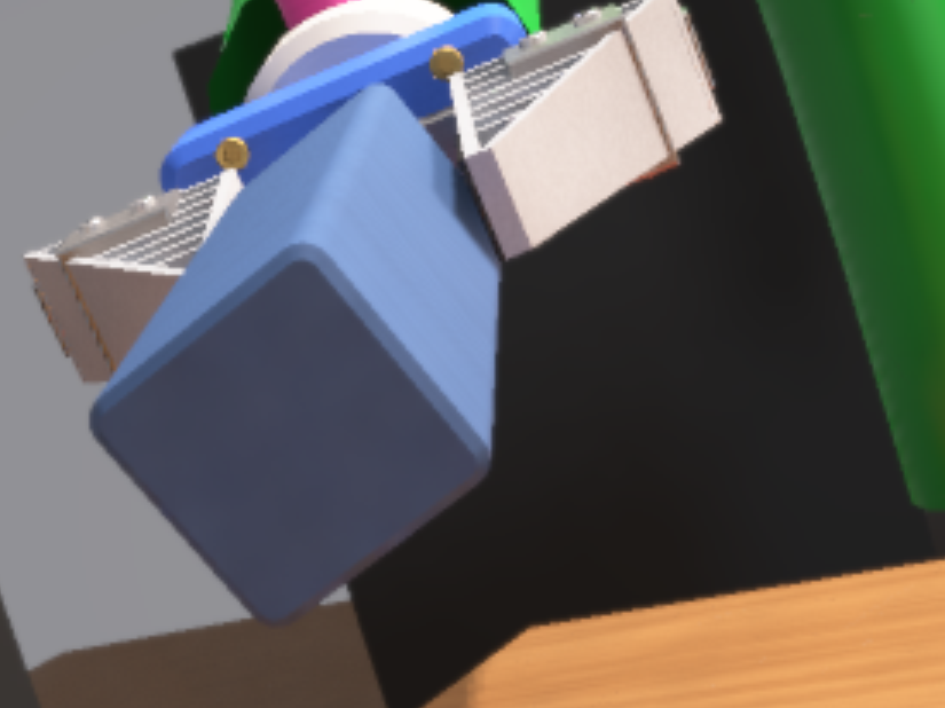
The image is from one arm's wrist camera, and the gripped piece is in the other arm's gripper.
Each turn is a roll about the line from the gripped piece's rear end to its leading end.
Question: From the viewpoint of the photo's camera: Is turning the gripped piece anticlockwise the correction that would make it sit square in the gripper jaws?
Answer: no
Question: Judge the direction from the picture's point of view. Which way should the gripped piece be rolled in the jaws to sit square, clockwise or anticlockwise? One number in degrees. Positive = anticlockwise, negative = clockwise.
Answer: -16
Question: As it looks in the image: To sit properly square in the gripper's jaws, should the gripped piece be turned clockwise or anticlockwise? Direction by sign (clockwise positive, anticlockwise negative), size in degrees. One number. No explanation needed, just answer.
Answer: 16
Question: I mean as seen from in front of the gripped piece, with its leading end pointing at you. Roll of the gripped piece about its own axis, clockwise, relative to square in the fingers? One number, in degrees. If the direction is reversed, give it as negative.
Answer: -16
